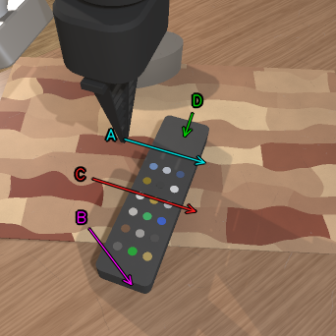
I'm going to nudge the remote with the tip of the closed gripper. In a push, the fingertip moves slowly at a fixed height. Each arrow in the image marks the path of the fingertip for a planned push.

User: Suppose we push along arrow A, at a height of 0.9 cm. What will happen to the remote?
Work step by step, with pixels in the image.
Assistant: The push goes from [124, 139] to [204, 162].
In the image, it goes mostly right.
The center of mass is at [158, 194].
The push's line passes above the center of mass.
Pushing right, above the center of mass, turns it clockwise.
Answer: It slides, and turns clockwise by about 30° (seen from above).
